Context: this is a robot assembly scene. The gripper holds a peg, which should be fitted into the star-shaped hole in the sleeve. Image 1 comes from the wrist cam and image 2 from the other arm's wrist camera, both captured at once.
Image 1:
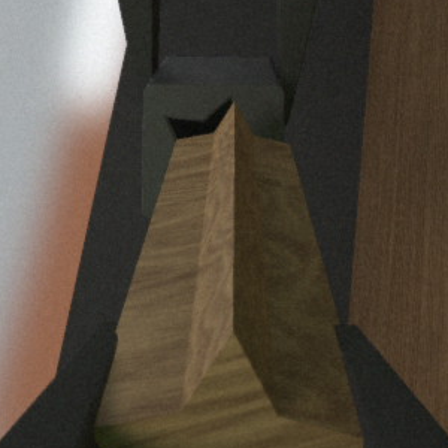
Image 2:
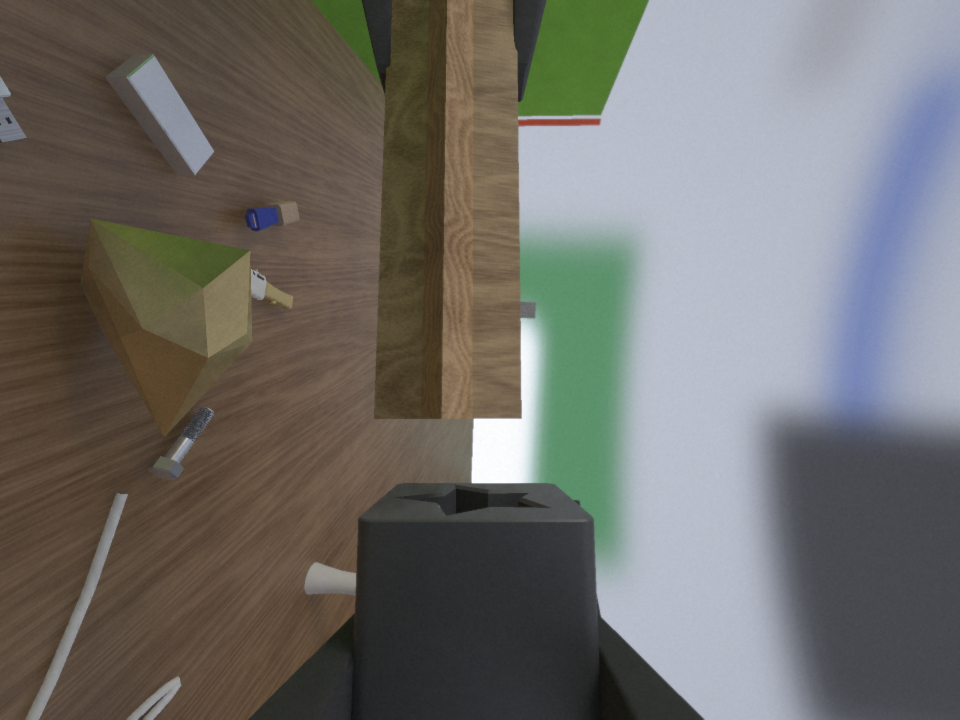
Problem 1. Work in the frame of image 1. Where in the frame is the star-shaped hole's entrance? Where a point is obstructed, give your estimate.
(213, 152)

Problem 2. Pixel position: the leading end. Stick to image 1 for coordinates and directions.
(232, 160)

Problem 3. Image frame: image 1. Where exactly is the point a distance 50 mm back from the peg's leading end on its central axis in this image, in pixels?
(231, 223)

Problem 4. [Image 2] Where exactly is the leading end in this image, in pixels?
(449, 418)

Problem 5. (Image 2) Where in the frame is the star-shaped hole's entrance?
(476, 497)

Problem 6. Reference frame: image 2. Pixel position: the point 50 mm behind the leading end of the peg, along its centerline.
(451, 249)

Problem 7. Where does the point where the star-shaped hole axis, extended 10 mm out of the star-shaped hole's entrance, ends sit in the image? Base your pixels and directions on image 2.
(476, 461)

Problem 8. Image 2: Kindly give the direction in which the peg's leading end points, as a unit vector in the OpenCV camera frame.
[0.00, 0.99, -0.13]

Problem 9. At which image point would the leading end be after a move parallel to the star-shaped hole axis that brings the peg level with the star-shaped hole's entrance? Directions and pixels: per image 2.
(449, 500)

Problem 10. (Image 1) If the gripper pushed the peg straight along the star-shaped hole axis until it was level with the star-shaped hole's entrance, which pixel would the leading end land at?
(232, 141)

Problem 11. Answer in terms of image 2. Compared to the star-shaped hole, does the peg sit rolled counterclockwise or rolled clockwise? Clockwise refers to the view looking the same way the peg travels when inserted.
Counterclockwise

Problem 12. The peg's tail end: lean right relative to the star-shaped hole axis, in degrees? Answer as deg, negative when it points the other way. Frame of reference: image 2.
0

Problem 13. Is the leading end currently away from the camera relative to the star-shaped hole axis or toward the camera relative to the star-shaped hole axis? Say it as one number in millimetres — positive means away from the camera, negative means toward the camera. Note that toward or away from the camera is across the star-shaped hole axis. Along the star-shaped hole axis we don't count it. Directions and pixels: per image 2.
-4.2

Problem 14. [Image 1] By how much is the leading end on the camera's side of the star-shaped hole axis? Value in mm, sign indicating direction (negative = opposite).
4.8

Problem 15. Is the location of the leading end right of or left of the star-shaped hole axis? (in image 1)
Right
